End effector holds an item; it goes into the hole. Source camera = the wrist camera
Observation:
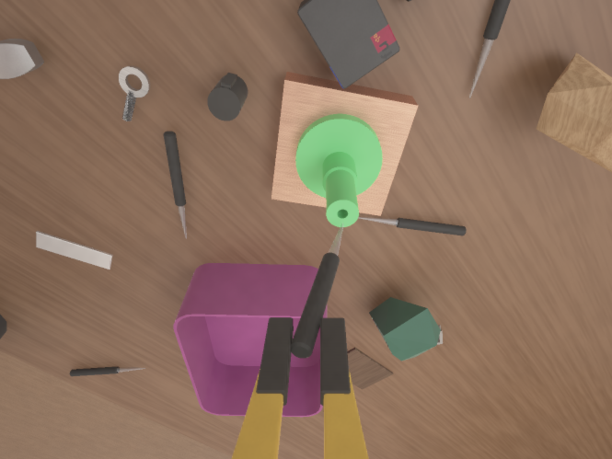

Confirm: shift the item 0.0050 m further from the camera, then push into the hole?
No. That move goes the wrong way. Swing the item's rear end 12 degrees to the right and 6 degrees further from the camera, pivoting on its leading end. Move the item 0.0050 m nearer to the camera. Then guide it straight in.
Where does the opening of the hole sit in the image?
[342, 213]
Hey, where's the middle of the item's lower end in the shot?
[343, 223]
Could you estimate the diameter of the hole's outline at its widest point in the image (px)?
11 px
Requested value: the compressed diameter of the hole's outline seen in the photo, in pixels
9 px
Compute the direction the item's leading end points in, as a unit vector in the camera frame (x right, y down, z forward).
[0.21, -0.55, 0.81]
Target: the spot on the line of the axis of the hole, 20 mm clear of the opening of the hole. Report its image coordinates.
[344, 235]
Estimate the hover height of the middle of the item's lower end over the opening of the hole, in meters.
0.0025 m
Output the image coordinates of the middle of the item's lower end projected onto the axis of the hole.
[342, 216]
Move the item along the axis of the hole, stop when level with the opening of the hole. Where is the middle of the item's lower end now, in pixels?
[342, 221]
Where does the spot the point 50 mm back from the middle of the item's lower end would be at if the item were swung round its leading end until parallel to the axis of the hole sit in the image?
[348, 286]
